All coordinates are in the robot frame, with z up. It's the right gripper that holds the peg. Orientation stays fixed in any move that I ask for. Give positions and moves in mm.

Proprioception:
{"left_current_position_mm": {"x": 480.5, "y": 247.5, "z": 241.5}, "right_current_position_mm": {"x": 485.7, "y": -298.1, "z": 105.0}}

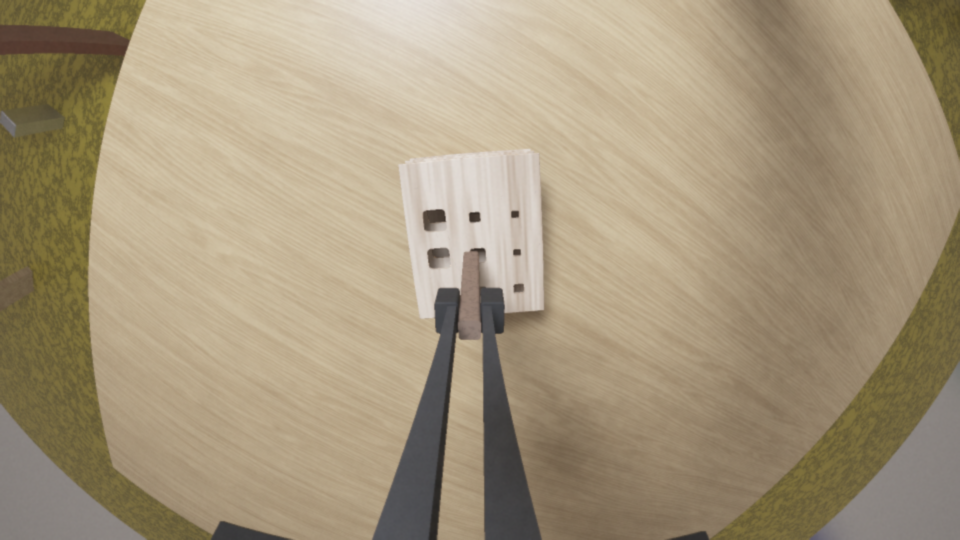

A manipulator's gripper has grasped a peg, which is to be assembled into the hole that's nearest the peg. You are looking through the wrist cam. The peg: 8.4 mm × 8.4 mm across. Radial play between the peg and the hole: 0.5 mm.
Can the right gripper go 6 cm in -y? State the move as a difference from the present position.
{"x": 0.0, "y": -60.0, "z": 0.0}
